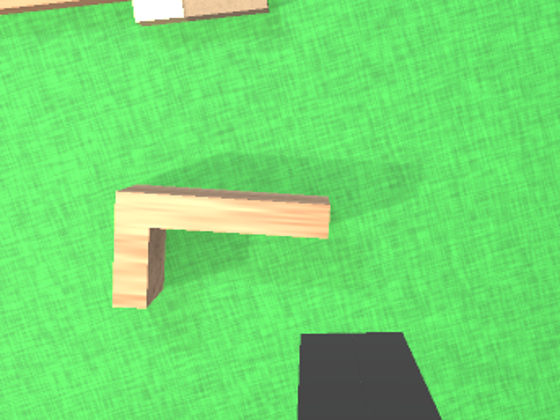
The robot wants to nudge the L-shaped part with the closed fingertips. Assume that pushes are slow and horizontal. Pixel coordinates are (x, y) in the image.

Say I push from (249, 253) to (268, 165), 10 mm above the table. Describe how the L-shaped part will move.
It slides, and turns counterclockwise by about 35° (seen from above).
